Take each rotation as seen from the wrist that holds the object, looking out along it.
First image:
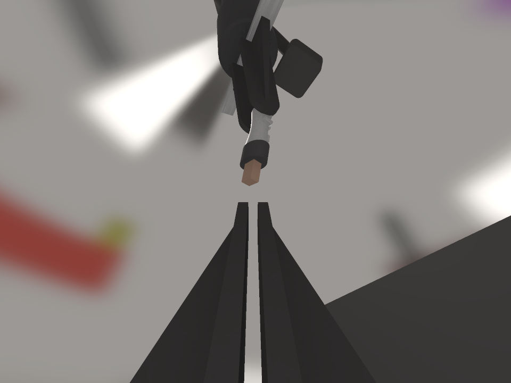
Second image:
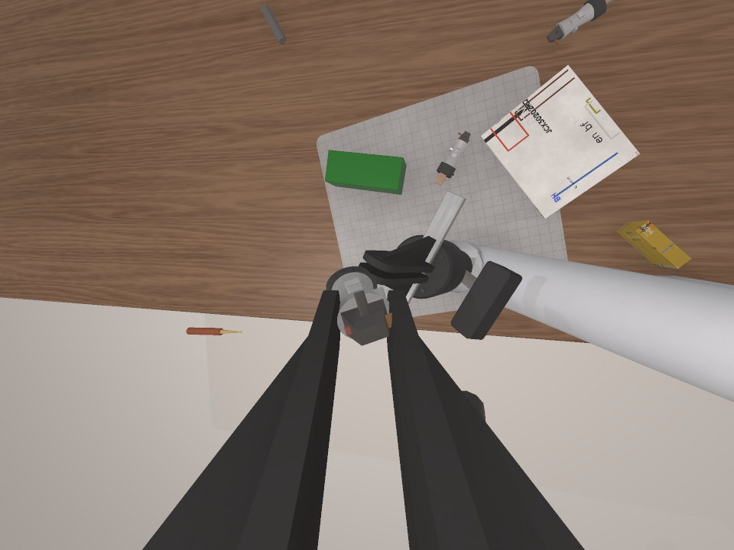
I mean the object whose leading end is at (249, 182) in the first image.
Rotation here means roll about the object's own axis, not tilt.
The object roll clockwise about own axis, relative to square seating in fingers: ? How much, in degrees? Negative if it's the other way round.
-17
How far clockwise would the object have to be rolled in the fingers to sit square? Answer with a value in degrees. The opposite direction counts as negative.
17
